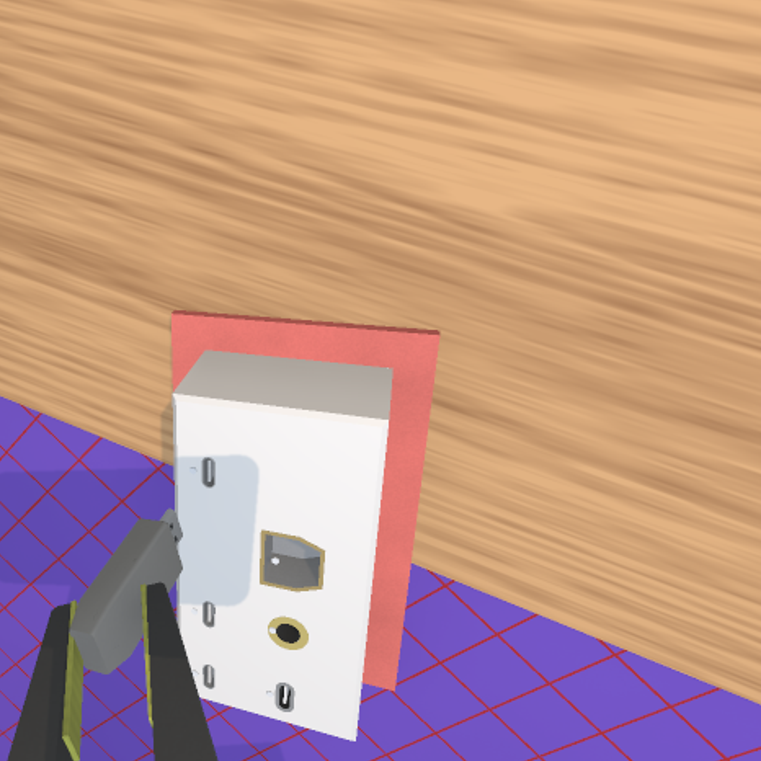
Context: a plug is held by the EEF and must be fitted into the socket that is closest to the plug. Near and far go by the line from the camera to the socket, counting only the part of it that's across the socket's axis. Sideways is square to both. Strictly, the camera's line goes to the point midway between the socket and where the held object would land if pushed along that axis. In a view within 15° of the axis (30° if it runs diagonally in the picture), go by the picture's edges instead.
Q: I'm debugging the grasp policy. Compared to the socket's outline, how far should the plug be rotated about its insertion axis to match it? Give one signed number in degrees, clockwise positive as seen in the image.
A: 12°

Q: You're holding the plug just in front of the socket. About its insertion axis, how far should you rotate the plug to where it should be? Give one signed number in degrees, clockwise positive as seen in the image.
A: +12°

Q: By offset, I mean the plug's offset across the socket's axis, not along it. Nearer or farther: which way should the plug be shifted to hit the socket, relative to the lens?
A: Farther

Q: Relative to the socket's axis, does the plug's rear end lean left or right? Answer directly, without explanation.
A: left

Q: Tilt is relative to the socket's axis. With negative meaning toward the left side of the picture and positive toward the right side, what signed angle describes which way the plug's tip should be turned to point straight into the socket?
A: -4°

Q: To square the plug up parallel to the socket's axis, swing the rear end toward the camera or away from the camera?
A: toward

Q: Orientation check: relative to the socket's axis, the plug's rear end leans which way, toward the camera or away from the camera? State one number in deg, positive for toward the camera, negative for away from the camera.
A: -11
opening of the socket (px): (208, 472)
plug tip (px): (175, 522)
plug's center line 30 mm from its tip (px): (108, 622)
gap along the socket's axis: 30.6 mm
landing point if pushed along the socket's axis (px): (210, 457)
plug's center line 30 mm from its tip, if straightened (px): (127, 612)
